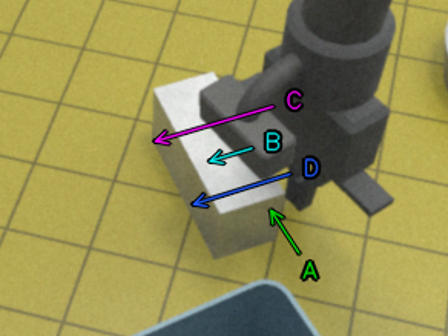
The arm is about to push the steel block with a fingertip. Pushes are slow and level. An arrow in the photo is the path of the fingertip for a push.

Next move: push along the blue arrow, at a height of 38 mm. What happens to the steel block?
It slides, and turns clockwise by about 45° (seen from above).
